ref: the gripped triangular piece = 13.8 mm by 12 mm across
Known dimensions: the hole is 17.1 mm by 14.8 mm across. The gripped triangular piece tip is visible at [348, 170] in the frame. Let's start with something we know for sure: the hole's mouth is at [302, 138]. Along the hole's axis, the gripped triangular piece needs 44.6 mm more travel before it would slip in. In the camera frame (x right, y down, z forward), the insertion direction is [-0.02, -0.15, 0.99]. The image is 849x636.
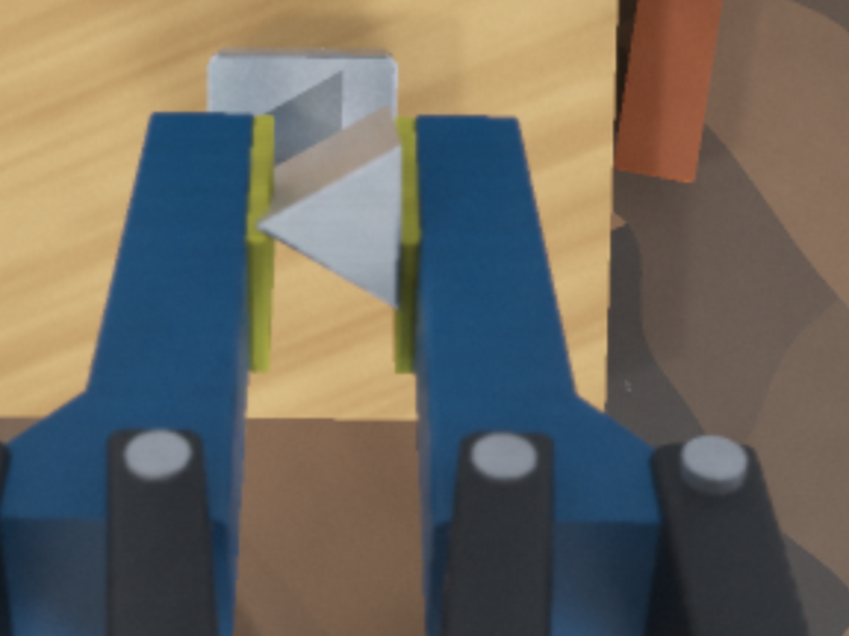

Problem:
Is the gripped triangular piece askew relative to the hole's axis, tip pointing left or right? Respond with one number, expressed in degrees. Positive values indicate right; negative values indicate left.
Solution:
0

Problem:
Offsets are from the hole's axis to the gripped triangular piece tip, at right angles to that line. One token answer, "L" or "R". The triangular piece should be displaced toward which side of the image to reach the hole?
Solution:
L

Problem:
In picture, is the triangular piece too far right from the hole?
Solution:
Yes

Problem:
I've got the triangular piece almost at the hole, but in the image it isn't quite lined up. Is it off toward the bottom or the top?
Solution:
top

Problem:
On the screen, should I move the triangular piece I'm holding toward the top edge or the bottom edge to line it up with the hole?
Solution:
bottom
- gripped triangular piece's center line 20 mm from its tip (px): [350, 197]
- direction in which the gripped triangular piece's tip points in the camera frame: [-0.02, -0.15, 0.99]
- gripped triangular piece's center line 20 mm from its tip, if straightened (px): [349, 197]
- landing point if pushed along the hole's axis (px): [346, 127]
